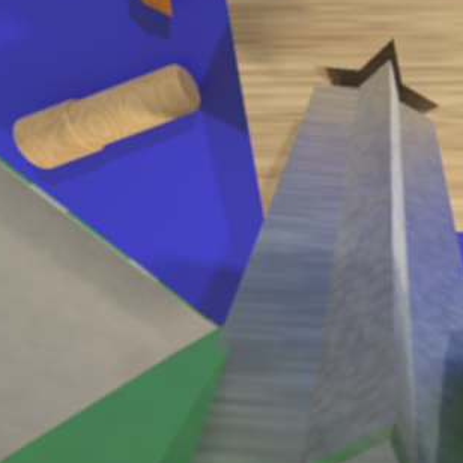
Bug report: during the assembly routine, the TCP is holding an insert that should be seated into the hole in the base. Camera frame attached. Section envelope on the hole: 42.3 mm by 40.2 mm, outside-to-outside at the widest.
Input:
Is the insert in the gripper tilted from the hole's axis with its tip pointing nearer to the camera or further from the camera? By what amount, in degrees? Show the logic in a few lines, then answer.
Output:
Tip at (370, 120)
50 mm back along its center line: (363, 210)
If it were straight, that would be at (363, 210)
The difference has a component of 0.0 px nearer to the camera
At about 3.96 px/mm, that's 0.0 / 3.96 = 0.0 mm
Its back end leans asin(0.0 / 50) = 0° that way
Final answer: 0 degrees
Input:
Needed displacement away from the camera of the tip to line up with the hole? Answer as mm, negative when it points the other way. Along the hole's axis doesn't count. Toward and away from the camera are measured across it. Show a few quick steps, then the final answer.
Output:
Tip at (370, 120), hole at (371, 105)
Gap along the axis ≈ 15.8 mm
Pushed straight in, it lands at (371, 101)
Its miss has a component of 4.3 px nearer to the camera
Scale that way ≈ 2.98 px/mm
Offset = 4.3 / 2.98 = 1.4 mm
Final answer: 1.4
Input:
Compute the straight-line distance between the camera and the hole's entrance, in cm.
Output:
16.3 cm
